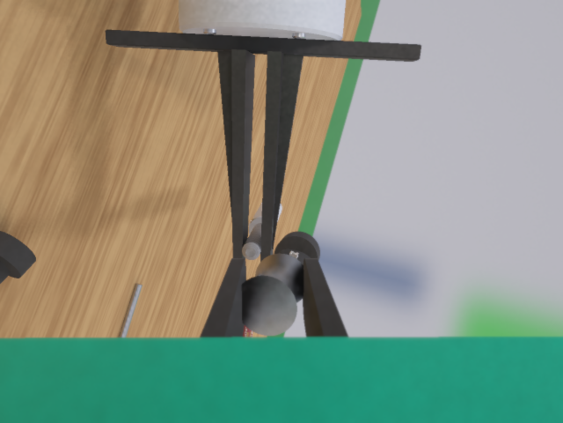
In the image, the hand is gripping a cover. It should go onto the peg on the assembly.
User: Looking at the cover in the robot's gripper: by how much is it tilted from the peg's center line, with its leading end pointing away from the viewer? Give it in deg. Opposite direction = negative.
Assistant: -3
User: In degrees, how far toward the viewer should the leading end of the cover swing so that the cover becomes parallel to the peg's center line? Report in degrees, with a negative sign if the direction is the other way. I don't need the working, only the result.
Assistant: -3
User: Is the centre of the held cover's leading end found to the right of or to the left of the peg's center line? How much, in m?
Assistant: 0.021 m right
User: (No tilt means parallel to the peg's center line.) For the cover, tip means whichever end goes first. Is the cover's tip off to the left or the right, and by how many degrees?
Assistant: The right, 9°
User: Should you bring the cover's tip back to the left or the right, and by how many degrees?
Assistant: The left, 9°
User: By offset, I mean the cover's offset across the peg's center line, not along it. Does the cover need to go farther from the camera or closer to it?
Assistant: Farther from the camera, by 7 mm.
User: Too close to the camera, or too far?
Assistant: Too close.
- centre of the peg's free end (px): (250, 252)
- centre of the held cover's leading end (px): (299, 251)
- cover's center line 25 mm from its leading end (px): (287, 270)
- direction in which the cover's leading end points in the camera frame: [0.22, -0.21, 0.95]
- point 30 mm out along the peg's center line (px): (240, 275)
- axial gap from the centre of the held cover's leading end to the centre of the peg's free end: 0.002 m
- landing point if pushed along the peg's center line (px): (299, 250)
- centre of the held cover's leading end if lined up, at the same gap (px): (250, 253)
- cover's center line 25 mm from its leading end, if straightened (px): (297, 270)
